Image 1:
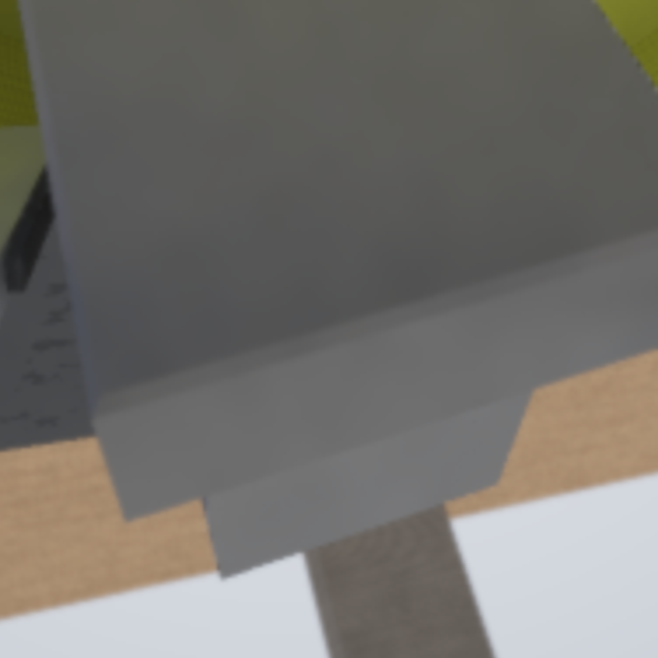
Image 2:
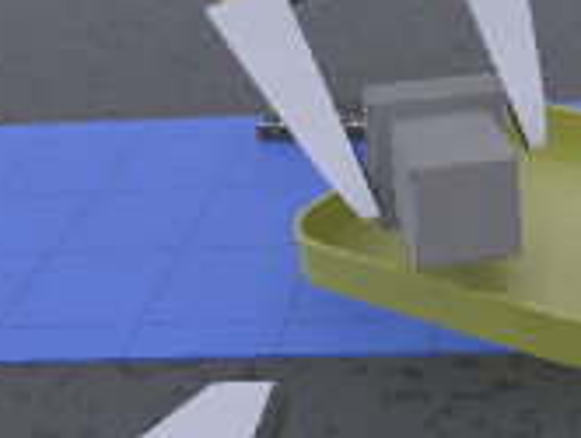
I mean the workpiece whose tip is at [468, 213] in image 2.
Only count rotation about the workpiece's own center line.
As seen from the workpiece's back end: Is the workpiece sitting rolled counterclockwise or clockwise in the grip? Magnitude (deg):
Counterclockwise, 18°
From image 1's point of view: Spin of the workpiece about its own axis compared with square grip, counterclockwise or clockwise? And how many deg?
Counterclockwise, 18°
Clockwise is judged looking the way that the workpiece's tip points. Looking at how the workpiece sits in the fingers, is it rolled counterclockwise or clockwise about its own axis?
Counterclockwise
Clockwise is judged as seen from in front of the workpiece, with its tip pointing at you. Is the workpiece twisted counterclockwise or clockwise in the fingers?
Clockwise
